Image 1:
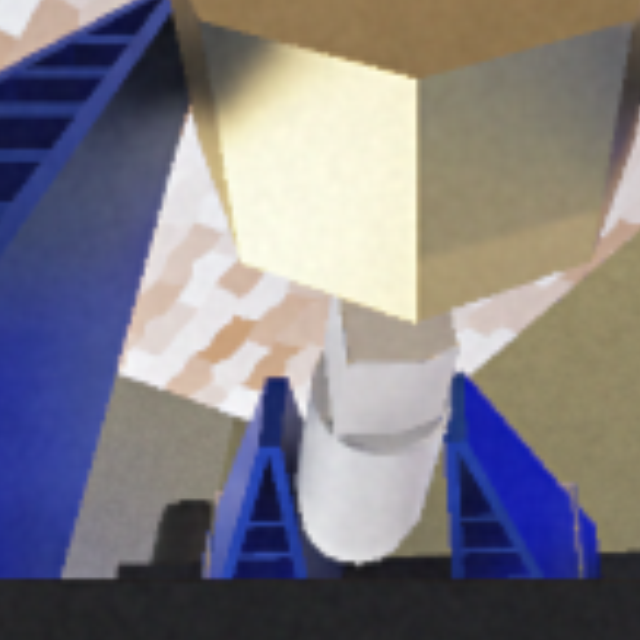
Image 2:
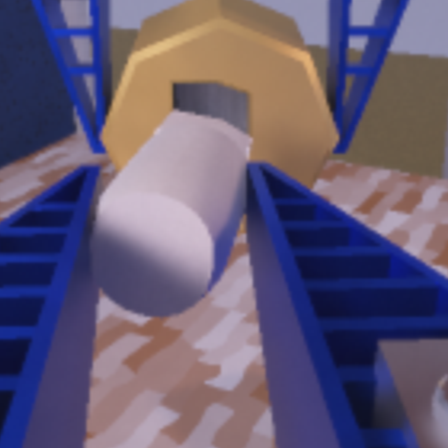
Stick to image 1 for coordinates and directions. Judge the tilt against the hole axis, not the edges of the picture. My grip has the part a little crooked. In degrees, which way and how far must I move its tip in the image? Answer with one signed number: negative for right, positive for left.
9°
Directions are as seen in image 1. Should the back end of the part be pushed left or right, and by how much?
Right, 9°
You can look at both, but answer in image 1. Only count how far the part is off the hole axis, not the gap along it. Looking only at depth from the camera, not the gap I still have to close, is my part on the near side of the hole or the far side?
It's on the near side.
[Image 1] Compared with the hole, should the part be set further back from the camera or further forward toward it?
Further back
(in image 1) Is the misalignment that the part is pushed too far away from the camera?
No
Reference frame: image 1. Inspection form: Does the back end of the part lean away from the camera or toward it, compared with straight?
The back end leans 5° toward the camera.
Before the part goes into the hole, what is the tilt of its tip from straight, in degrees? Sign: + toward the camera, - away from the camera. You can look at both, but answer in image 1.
-5°
